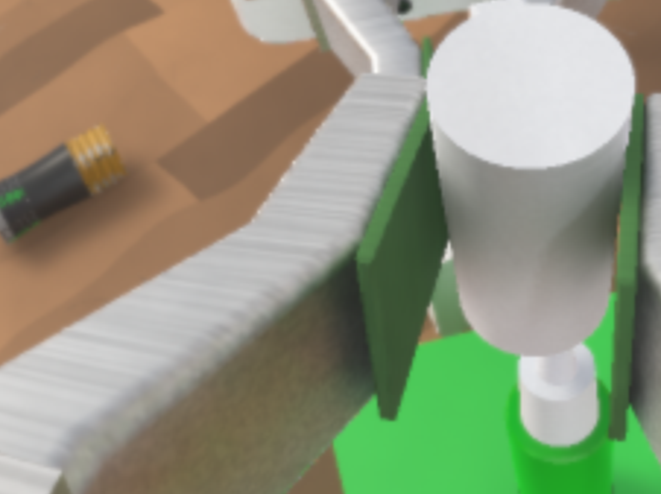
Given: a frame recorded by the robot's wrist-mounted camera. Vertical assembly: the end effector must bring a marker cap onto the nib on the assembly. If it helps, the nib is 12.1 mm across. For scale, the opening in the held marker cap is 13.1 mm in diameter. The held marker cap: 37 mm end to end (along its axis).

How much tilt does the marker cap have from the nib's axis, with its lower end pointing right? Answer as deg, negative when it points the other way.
-1
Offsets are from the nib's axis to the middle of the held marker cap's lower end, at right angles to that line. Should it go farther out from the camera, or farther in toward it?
Farther out from the camera, 8.0 mm.
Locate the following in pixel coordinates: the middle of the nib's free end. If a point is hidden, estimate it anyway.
(554, 332)
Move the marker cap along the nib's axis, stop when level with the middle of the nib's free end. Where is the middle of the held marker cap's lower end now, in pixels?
(543, 385)
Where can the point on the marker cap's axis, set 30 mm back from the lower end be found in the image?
(530, 131)
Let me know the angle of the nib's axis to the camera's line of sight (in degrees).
29°
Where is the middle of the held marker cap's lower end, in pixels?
(534, 288)
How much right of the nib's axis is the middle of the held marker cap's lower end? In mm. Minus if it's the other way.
-2.1
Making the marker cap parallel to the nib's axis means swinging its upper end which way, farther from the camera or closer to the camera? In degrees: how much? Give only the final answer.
Farther, 5°
